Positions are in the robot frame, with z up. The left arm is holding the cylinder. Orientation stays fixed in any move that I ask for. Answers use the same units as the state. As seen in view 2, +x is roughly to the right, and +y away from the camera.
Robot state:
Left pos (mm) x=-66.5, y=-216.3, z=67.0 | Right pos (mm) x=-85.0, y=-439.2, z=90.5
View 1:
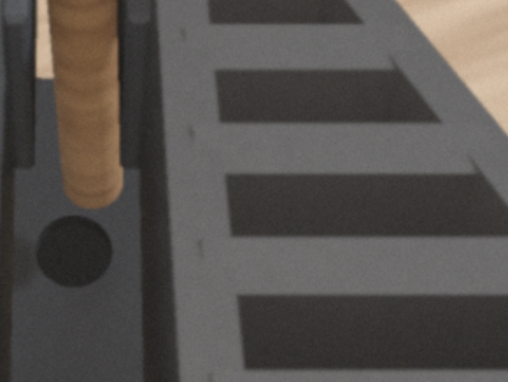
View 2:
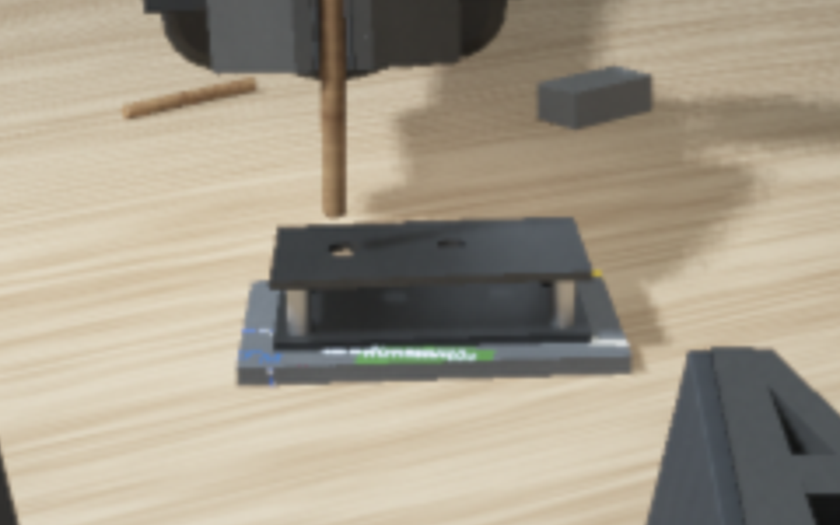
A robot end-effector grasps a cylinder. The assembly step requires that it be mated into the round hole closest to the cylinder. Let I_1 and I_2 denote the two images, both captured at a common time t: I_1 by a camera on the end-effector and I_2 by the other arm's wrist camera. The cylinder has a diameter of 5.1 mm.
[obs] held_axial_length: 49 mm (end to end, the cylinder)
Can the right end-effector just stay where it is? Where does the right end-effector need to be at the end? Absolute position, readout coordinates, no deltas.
x=-85.0, y=-439.2, z=90.5
